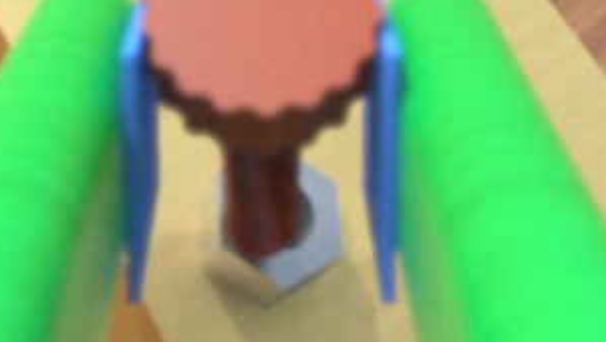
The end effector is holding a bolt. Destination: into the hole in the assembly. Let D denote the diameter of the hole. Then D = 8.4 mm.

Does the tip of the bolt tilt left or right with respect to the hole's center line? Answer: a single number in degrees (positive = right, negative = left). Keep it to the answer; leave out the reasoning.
20
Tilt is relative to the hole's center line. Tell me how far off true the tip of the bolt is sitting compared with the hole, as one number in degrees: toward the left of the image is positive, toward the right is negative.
-20°
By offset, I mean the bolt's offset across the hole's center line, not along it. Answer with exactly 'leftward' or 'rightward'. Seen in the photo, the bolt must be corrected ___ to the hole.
rightward
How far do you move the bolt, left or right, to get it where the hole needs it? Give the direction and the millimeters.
3.3 mm right
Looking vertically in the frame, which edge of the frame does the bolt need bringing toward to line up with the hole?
The top edge
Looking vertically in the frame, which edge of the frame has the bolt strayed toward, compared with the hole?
The bottom edge
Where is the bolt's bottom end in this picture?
(261, 223)
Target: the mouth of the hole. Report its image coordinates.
(280, 213)
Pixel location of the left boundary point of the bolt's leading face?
(225, 222)
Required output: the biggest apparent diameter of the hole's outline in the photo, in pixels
78 px
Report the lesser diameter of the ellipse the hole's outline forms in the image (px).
66 px
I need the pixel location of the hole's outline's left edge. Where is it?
(244, 207)
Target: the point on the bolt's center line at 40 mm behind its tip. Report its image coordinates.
(261, 44)
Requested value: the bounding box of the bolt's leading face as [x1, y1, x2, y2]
[225, 188, 296, 258]
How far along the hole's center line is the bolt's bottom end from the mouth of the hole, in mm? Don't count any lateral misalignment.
2.8 mm
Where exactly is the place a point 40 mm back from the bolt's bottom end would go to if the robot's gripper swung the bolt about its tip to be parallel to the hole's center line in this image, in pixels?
(422, 44)
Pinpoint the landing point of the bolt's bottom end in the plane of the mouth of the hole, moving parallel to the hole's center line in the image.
(252, 232)
